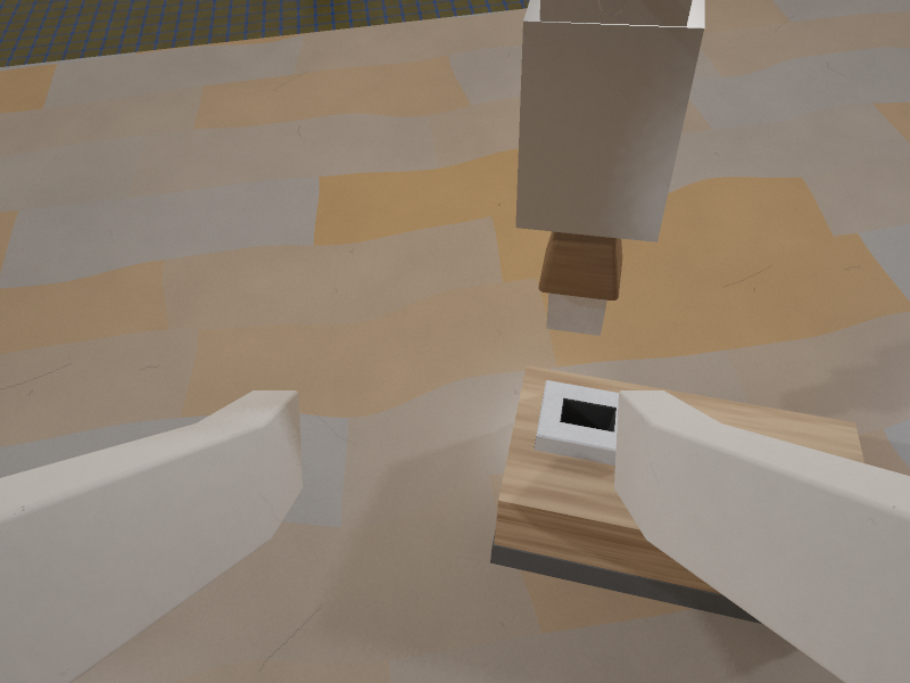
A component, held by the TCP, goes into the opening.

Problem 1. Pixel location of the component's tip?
(574, 322)
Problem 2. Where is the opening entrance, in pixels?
(588, 414)
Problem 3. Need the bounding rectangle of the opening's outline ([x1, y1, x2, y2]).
[561, 398, 615, 431]
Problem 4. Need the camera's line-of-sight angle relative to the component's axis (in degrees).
38
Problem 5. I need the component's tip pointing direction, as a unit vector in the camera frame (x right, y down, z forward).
[0.07, 0.58, 0.81]
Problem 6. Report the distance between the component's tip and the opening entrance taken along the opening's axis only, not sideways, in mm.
31.6
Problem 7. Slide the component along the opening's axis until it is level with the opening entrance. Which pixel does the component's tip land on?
(556, 413)
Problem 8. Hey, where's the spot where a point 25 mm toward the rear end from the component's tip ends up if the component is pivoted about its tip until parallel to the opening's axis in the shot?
(594, 222)
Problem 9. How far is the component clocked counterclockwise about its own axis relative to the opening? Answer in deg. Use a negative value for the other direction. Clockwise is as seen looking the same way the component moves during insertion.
0
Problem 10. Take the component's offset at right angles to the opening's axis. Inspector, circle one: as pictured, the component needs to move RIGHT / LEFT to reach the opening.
Right
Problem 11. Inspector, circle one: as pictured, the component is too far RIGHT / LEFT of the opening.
Left
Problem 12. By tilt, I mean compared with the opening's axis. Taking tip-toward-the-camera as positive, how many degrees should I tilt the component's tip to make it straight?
7 degrees
